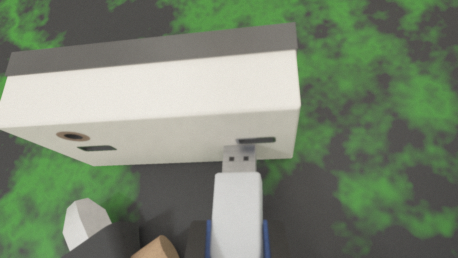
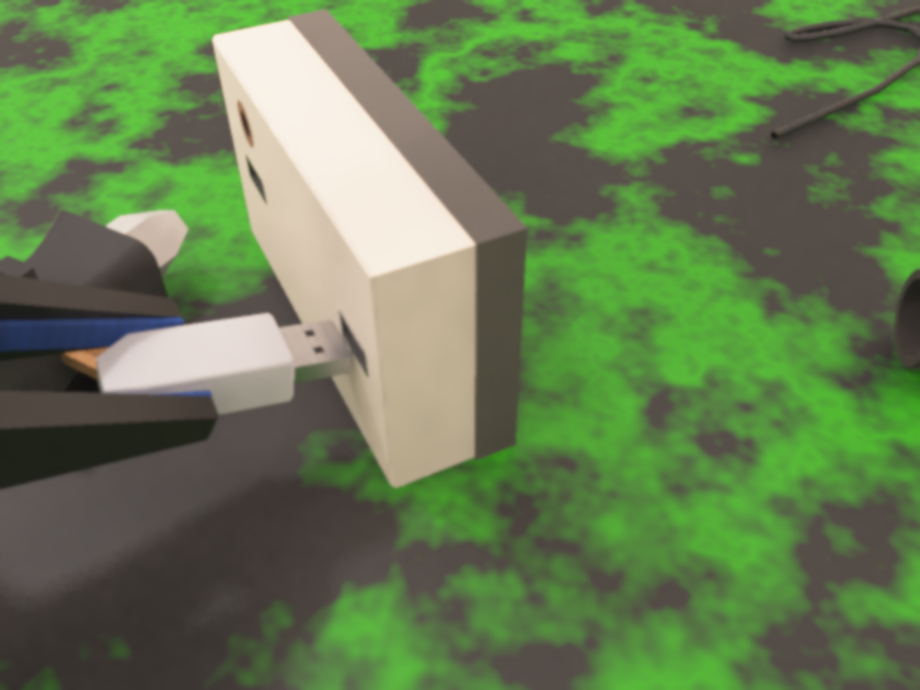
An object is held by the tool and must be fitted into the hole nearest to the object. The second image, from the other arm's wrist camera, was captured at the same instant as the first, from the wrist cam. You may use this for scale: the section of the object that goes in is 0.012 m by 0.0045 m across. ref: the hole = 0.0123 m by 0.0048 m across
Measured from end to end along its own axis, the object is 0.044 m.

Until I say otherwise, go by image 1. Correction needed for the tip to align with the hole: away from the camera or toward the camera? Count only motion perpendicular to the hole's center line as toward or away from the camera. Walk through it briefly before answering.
Image 1: tip at [240, 147], hole at [255, 140]
Image 2: tip at [341, 345], hole at [353, 343]
Let g be the gap along the axis, d the offset away from image 1's camera, and s the offset to the right in image 1
s ≈ -5.8 mm
In image 1 it looks 2.5 mm out along the axis: 0.95 g + 0.31 d + 0.01 s = 2.5
In image 2 it looks -0.3 mm across the axis (down is positive): 0.65 d + 0.76 s = -0.3
Solving: g = 0.6 mm, d = 6.3 mm
Answer: toward
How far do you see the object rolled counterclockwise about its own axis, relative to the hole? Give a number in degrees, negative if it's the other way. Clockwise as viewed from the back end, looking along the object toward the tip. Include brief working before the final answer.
Across its tip, its midline runs from [224, 148] to [255, 146]
Matched to the hole, that would run from [224, 148] to [256, 147]
So it's rolled about 1° counterclockwise
Answer: 1
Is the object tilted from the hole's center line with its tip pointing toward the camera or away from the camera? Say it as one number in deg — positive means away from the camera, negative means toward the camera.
10
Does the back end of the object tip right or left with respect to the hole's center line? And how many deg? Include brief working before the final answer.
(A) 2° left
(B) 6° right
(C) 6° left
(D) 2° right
Tip at [240, 147]
30 mm back along its center line: [237, 229]
If it were straight, that would be at [241, 231]
The difference has a component of 3.1 px left
At about 2.98 px/mm, that's 3.1 / 2.98 = 1.0 mm
Its back end leans asin(1.0 / 30) = 2° that way, so its tip points right
Answer: A
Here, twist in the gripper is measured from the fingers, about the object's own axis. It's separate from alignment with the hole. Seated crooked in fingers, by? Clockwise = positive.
-10°
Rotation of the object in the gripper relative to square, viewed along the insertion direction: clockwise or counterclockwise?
Counterclockwise
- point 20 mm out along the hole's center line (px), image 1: [257, 197]
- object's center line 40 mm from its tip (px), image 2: [127, 382]
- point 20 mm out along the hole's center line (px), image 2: [249, 377]
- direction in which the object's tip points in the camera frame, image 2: [0.89, -0.16, 0.43]
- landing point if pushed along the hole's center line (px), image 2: [344, 344]
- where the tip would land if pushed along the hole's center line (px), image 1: [240, 146]
